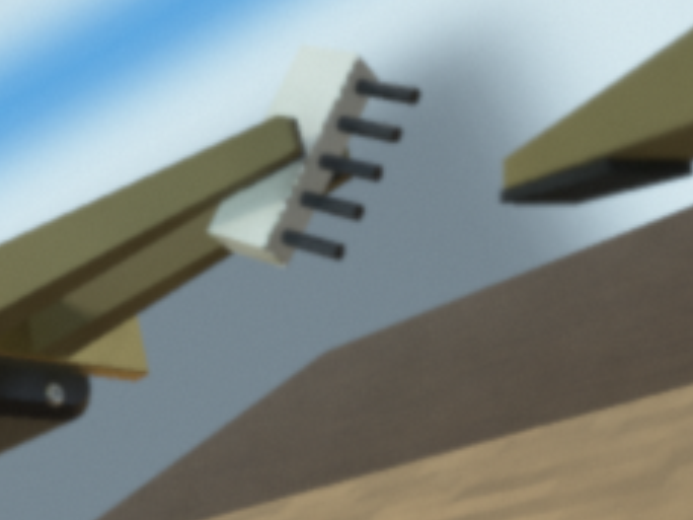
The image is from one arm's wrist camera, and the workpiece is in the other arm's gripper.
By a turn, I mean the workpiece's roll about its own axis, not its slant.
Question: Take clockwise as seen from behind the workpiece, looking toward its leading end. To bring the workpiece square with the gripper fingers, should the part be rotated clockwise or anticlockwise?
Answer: Clockwise
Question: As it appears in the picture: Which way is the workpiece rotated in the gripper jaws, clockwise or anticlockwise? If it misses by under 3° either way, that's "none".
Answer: Clockwise
